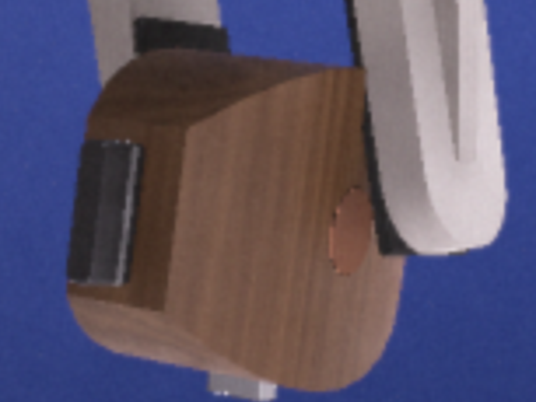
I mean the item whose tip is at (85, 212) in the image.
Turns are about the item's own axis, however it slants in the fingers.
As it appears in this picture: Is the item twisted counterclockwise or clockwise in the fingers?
Clockwise

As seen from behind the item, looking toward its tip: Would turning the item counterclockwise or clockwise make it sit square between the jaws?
Clockwise

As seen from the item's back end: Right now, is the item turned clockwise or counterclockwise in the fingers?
Counterclockwise

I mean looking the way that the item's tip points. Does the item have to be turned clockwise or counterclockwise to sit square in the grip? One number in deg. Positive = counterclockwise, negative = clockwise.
-18
